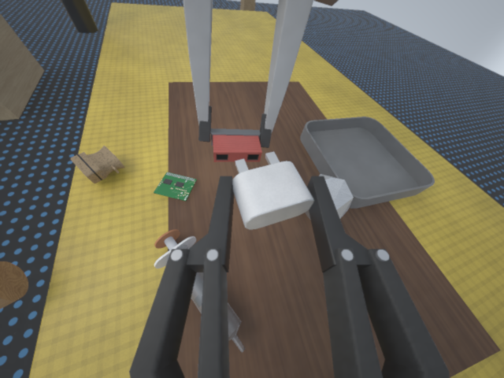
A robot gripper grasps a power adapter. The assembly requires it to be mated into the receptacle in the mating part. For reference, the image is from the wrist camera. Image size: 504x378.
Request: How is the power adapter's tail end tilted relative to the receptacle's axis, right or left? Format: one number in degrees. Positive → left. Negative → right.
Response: -10.4
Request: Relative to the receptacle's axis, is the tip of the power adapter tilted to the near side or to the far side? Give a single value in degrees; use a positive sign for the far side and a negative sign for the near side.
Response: -3.2
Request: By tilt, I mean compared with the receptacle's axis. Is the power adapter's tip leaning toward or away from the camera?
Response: It's leaning toward the camera.
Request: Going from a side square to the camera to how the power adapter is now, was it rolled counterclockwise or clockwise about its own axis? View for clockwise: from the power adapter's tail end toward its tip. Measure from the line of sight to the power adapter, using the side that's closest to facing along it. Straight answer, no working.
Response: clockwise
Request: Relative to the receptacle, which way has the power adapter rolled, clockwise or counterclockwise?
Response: counterclockwise
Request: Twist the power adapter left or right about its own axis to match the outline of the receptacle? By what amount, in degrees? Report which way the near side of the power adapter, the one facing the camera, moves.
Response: right, 7.7°
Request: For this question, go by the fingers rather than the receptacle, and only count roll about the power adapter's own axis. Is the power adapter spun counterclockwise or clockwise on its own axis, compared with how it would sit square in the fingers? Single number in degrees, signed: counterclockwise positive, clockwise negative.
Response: -0.6
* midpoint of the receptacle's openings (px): (237, 157)
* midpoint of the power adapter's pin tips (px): (254, 157)
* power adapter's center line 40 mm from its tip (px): (276, 206)
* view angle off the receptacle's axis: 45.6°
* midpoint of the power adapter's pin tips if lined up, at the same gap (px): (238, 160)
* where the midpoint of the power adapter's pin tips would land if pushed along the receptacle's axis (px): (253, 154)
